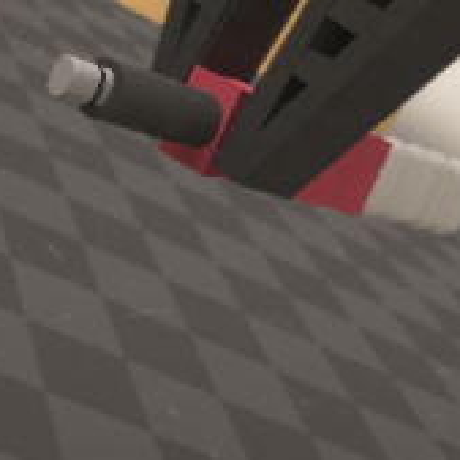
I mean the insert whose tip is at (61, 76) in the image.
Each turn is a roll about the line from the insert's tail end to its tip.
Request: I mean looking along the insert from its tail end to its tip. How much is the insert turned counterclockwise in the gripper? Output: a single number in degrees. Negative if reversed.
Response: -9
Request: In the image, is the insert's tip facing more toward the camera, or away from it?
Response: Toward
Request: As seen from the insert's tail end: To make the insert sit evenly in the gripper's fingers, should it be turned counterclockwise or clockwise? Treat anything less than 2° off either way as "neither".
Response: Counterclockwise
